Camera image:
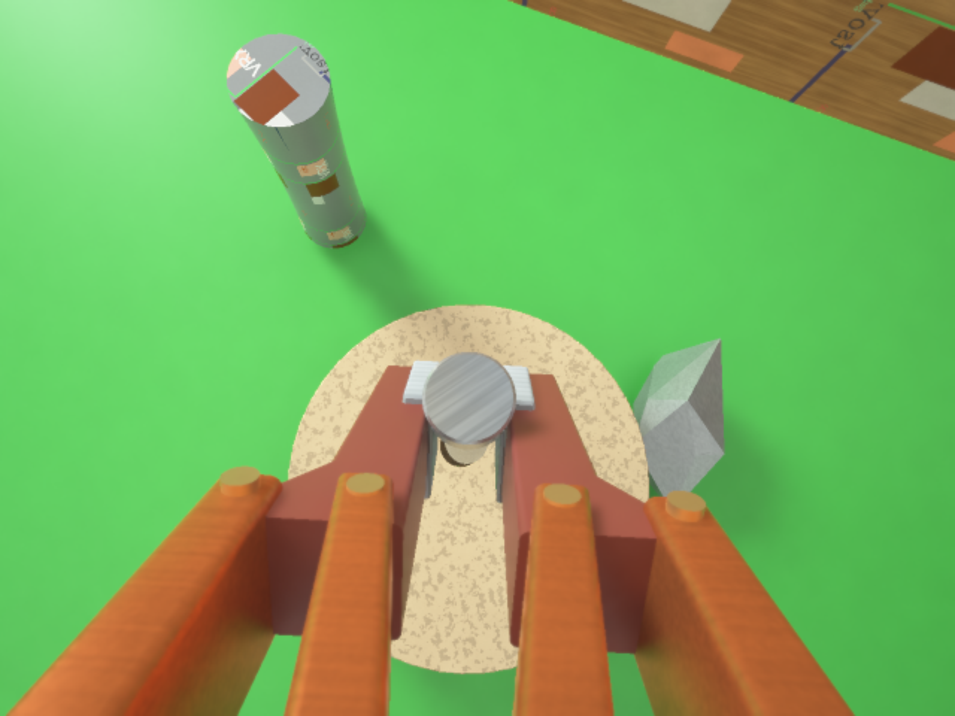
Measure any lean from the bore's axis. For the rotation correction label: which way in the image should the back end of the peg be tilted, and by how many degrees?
Right, 3.3°
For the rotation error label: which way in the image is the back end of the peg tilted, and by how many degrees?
Left, 3.3°
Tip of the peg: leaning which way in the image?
Right
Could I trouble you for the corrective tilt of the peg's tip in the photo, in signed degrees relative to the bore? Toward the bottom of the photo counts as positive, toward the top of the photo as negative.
-4.0°
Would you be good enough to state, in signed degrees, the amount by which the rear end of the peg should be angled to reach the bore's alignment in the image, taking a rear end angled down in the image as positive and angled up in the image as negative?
+4.0°
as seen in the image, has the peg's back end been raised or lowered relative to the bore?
it's been raised.
